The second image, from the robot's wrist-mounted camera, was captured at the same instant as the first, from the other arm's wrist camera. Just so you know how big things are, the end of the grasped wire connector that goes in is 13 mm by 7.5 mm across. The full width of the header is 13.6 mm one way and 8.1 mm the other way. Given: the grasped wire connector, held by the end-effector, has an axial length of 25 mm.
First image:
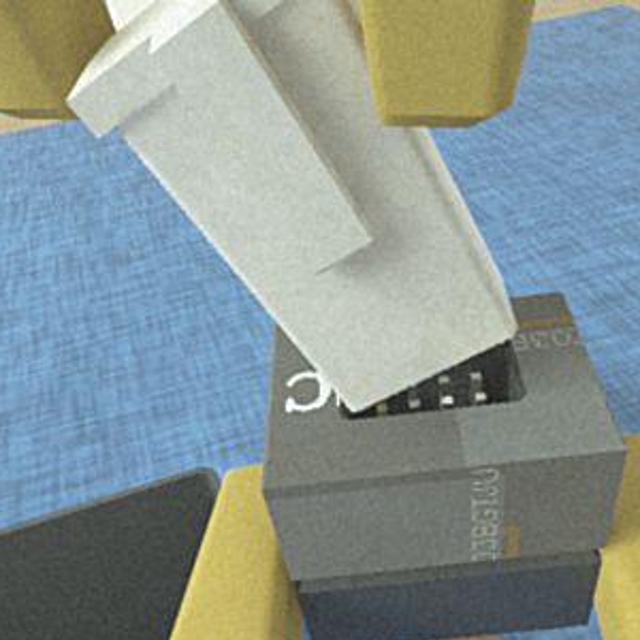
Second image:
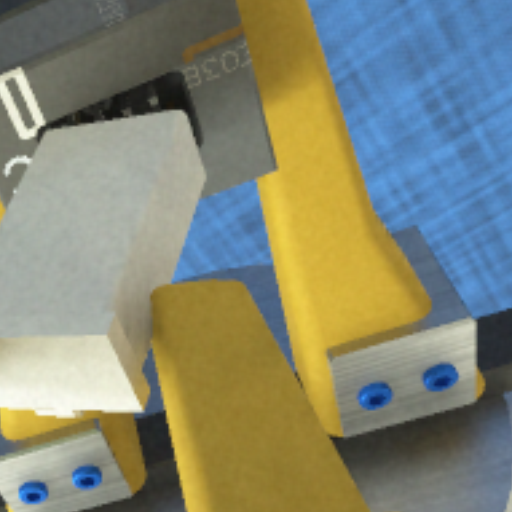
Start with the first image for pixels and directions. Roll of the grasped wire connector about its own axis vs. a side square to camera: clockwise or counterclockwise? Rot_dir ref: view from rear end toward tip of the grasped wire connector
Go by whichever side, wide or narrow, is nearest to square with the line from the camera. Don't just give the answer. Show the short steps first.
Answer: Across its tip, its midline runs from (350,383) to (510,303)
Square to the camera, that would run from (353,396) to (503,292)
So it's rolled about 14° clockwise
=> Clockwise
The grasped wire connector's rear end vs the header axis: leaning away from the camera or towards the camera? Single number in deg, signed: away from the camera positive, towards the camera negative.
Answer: -3
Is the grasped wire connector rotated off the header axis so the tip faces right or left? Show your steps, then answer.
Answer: Tip at (427,345)
20 mm back along its center line: (254,81)
If it were straight, that would be at (407,19)
The difference has a component of 158.5 px left
At about 19.15 px/mm, that's 158.5 / 19.15 = 8.3 mm
Its rear end leans asin(8.3 / 20) = 25° that way, so its tip points right
=> Right
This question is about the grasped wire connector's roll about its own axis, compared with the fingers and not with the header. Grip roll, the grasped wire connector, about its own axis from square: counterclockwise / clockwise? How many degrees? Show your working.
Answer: Across its tip, its midline runs from (350,383) to (510,303)
Square in the fingers, that would run from (353,363) to (511,324)
So it's rolled about 20° counterclockwise
=> Counterclockwise, 20 degrees
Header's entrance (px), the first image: (428,375)
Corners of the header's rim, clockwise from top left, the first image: (337,353), (509,334), (529,400), (339,421)
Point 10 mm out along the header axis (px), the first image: (421,252)
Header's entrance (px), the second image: (120,138)
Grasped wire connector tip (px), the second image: (124,154)
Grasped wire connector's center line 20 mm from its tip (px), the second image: (53,324)
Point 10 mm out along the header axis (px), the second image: (136,199)
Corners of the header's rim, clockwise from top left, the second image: (31,129), (181,66), (206,146), (64,201)
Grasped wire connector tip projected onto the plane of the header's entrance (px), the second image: (120,138)
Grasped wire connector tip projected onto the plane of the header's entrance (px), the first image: (428,376)
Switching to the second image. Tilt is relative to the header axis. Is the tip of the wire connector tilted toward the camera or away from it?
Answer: toward
